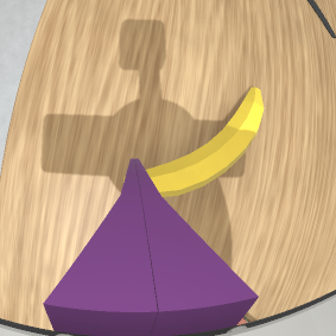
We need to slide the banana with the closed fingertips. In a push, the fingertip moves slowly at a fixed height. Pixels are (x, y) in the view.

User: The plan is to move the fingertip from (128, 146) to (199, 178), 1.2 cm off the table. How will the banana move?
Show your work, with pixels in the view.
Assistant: In the view, it goes mostly right.
The center of mass is at (212, 151).
The push's line passes below the center of mass.
Pushing right, below the center of mass, turns it counterclockwise.
Answer: It slides, and turns counterclockwise by about 25° (seen from above).
